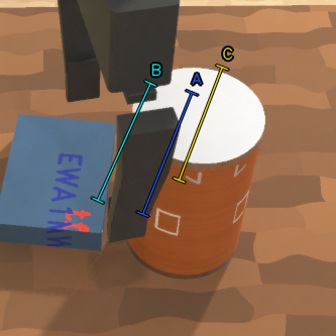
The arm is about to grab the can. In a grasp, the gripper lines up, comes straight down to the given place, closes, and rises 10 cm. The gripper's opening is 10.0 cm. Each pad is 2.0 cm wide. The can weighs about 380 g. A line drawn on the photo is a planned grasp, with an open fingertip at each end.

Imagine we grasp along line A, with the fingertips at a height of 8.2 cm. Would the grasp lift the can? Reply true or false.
true
